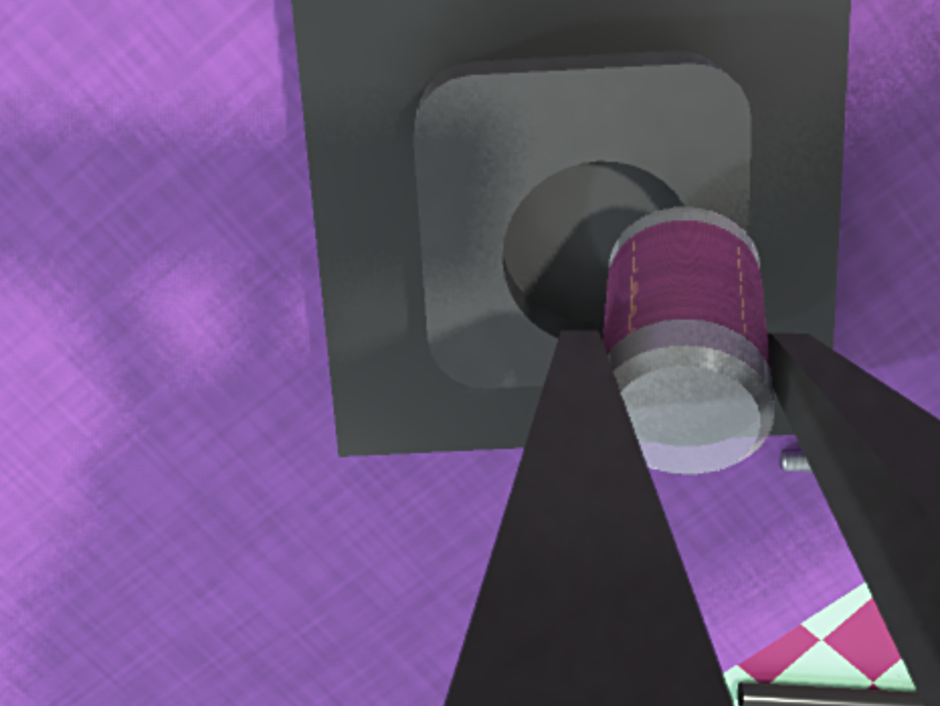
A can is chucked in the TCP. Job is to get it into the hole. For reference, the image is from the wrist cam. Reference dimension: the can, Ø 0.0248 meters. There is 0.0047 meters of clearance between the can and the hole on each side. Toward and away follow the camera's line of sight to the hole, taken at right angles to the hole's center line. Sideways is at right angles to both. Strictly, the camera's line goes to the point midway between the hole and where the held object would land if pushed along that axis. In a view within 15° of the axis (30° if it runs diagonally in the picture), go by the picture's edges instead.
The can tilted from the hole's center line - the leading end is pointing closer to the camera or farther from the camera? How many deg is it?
12° closer
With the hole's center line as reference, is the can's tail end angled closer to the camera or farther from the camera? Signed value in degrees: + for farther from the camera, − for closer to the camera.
12
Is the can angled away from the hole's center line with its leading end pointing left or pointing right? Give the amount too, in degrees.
15° right
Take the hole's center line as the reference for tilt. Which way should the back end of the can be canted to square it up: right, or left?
It should be canted right.
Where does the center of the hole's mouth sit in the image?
(599, 256)
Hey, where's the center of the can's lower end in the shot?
(683, 262)
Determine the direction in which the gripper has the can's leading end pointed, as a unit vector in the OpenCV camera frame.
[0.14, -0.58, 0.80]
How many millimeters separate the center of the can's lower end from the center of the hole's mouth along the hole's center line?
7.9 mm
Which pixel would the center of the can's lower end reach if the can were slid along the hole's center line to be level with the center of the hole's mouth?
(675, 248)
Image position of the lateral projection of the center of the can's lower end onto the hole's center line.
(604, 270)
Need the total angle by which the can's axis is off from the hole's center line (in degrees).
19
